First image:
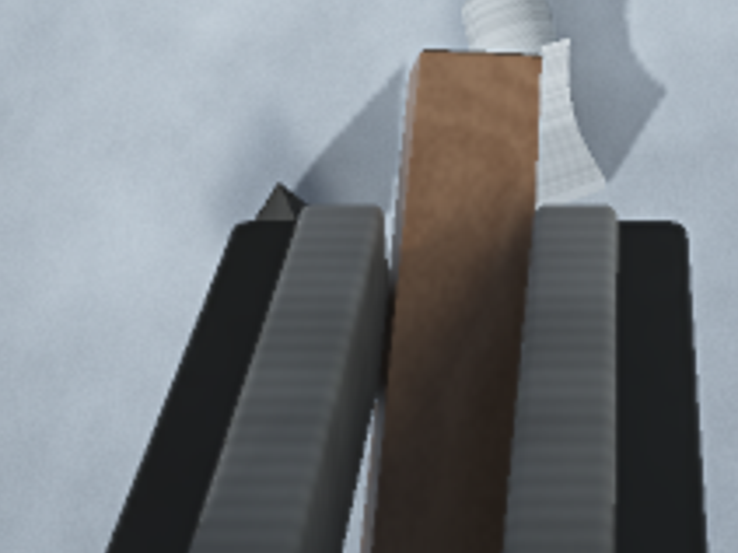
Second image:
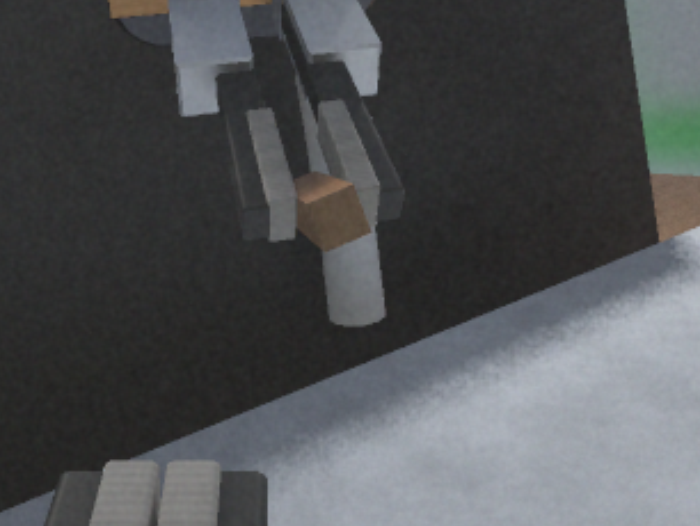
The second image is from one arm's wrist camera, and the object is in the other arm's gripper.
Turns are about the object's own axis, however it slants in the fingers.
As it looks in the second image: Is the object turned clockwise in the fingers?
No
